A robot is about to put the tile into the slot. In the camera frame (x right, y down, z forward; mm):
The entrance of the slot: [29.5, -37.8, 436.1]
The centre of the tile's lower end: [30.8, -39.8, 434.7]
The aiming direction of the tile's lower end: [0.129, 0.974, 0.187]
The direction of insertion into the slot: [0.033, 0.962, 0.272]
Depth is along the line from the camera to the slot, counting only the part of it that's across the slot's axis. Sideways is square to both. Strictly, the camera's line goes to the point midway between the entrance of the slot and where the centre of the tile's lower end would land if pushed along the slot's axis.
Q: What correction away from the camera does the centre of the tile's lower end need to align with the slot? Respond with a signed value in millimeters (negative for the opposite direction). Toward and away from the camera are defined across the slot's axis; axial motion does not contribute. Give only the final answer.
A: +0.7
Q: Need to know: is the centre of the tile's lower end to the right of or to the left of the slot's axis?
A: Right
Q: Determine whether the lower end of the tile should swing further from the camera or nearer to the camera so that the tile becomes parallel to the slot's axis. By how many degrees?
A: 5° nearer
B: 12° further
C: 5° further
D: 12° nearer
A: C
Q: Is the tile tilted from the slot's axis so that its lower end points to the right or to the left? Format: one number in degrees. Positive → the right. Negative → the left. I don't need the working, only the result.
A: +6
